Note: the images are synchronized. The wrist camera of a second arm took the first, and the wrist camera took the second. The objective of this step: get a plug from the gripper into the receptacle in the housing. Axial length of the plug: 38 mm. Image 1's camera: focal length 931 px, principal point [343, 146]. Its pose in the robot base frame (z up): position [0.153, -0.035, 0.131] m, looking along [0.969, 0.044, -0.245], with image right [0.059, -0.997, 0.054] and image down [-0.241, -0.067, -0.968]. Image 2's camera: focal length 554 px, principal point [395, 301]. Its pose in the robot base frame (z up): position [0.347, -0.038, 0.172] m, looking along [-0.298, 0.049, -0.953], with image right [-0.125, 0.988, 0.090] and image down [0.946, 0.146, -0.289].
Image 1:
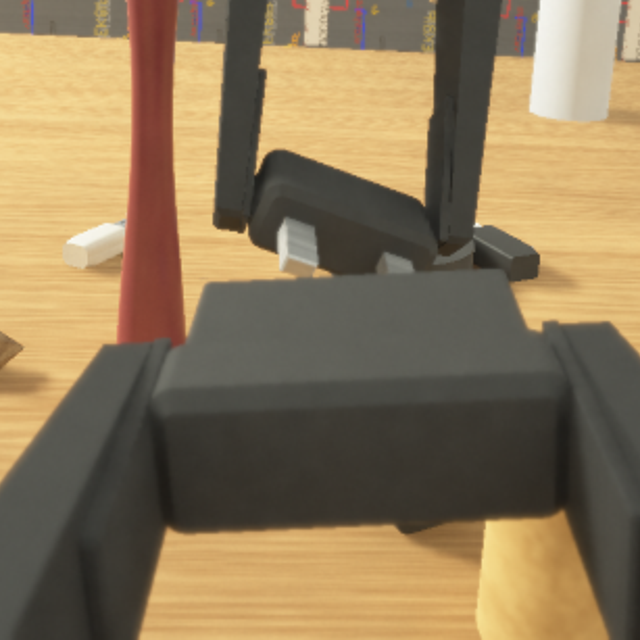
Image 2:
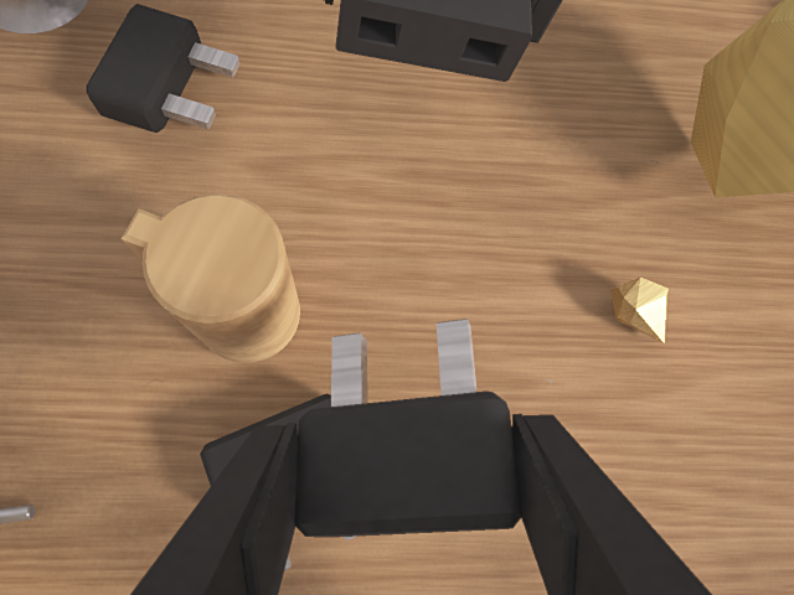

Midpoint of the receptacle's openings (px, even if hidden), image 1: [356, 325]
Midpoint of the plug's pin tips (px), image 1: [352, 286]
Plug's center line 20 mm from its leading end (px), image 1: [343, 237]
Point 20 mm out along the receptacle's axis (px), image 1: [353, 262]
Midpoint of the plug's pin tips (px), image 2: [400, 329]
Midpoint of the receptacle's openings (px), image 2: [431, 42]
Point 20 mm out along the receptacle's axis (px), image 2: [428, 124]
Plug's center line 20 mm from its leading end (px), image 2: [404, 427]
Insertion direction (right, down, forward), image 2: [0.05, -0.94, 0.33]
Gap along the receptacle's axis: 55 mm
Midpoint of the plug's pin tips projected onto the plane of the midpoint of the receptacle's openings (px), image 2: [411, 107]
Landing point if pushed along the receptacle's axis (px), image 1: [359, 463]

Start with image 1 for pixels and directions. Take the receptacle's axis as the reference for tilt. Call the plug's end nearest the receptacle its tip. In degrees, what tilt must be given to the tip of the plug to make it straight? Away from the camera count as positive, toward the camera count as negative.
-6°

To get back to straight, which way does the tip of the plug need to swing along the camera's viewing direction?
Toward the camera

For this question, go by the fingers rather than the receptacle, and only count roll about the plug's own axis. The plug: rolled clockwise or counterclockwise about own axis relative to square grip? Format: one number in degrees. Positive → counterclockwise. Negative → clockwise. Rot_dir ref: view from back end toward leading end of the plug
14

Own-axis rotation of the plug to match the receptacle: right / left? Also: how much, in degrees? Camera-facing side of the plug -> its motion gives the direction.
Left, 26 deg

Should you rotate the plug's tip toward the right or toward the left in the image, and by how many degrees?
Toward the left, 4°

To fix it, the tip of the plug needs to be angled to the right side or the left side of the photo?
It needs to be angled to the left side.

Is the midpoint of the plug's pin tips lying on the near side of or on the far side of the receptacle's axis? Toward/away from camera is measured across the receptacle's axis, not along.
Far side

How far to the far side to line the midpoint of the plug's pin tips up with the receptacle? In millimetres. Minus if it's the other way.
-20

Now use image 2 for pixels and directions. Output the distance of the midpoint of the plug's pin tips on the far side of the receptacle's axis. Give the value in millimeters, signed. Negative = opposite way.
20
